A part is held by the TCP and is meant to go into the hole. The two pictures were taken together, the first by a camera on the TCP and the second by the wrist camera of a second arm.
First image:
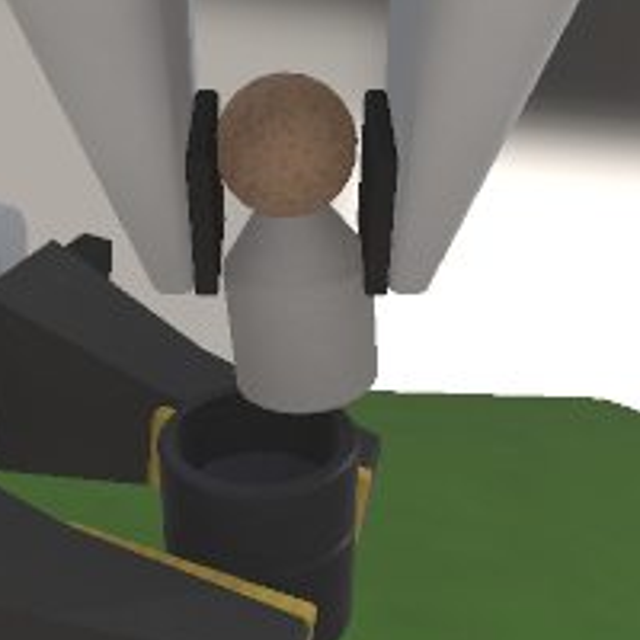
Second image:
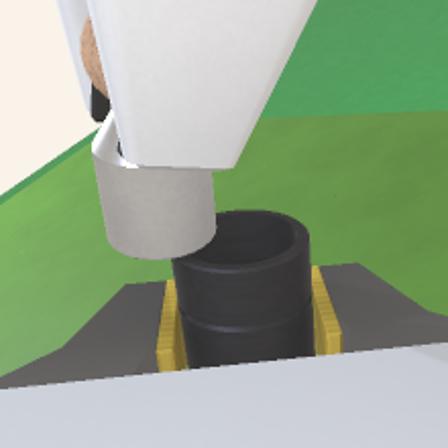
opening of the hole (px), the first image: (258, 434)
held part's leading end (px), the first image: (307, 377)
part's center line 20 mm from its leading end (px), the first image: (292, 212)
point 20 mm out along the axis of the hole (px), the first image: (255, 257)
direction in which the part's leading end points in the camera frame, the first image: [0.09, 0.88, 0.46]
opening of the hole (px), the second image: (239, 237)
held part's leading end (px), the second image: (162, 233)
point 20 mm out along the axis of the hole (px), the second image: (226, 105)
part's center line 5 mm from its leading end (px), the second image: (158, 203)
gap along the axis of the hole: 0.8 mm
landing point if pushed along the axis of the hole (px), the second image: (163, 238)
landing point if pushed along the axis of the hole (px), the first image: (307, 383)
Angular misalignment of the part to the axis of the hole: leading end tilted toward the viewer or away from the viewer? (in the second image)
away
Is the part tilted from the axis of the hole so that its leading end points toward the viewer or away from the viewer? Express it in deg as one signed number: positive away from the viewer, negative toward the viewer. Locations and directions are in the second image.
5
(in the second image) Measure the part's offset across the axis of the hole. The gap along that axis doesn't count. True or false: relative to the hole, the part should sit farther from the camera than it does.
False
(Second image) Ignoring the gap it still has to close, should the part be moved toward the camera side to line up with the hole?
Yes
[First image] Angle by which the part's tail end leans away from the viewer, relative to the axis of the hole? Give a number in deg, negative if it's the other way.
0
